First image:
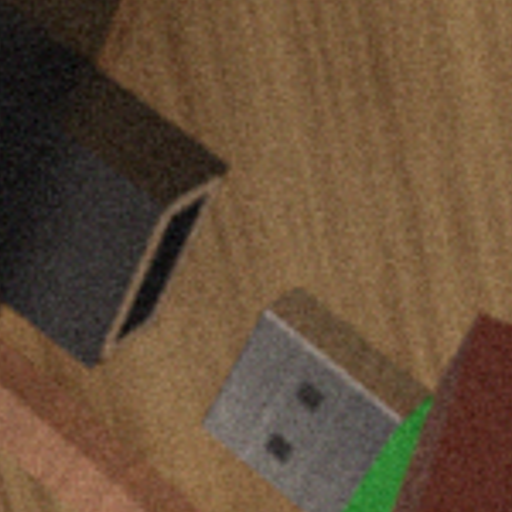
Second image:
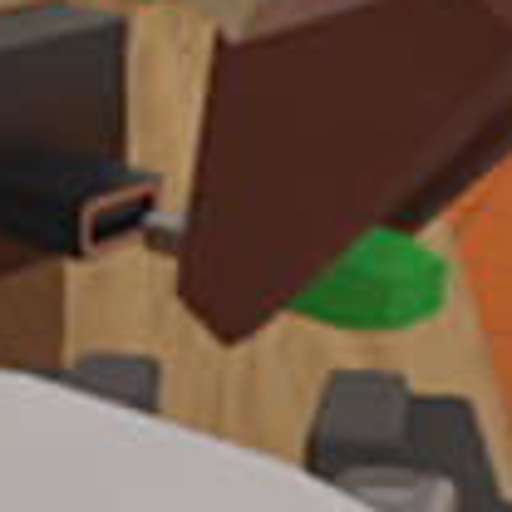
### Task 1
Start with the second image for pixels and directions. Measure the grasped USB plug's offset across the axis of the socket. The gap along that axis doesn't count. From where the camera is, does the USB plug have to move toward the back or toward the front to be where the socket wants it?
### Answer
back

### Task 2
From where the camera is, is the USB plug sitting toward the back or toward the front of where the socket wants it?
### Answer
front

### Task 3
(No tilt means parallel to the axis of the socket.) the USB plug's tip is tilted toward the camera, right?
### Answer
no

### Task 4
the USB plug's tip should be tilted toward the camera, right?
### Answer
yes

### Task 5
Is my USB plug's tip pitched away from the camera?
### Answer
Yes.

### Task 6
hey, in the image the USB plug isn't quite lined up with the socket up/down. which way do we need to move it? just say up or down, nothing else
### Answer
down

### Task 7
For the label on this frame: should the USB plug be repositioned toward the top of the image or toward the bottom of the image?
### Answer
Bottom
